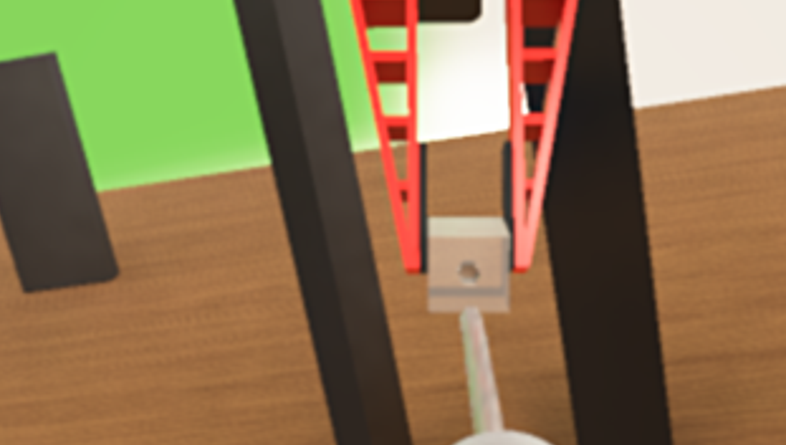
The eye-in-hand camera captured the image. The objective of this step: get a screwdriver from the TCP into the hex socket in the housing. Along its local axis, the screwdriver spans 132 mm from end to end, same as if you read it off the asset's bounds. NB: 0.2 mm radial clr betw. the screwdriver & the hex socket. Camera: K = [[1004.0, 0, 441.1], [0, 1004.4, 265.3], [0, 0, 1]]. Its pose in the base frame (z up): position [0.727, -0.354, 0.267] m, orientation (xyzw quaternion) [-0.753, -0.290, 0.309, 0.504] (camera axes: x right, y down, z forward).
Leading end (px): (470, 316)
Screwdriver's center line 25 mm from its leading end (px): (476, 354)
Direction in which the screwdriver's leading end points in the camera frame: [-0.01, -0.22, 0.98]
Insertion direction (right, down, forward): [-0.01, -0.22, 0.98]
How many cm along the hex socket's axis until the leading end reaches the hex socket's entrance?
Hard to tell from nearly end-on: probably 0.90 to 3.20 cm. A side view would settle it.
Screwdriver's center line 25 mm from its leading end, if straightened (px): (476, 354)
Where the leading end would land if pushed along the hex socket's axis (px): (466, 290)
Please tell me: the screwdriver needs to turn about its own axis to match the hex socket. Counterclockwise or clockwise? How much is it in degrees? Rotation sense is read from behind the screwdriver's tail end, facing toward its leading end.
Can't tell exactly from this view: probably between 20° clockwise and 11° counterclockwise. I'd look again from closer, or from another side.
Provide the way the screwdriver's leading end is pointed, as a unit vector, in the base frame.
[-0.78, 0.63, -0.09]
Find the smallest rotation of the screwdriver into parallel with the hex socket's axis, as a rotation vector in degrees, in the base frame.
[0, 0, 0]
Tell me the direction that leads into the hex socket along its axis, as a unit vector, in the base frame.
[-0.78, 0.63, -0.09]
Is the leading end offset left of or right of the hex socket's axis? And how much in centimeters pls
0.05 cm left
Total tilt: 0°
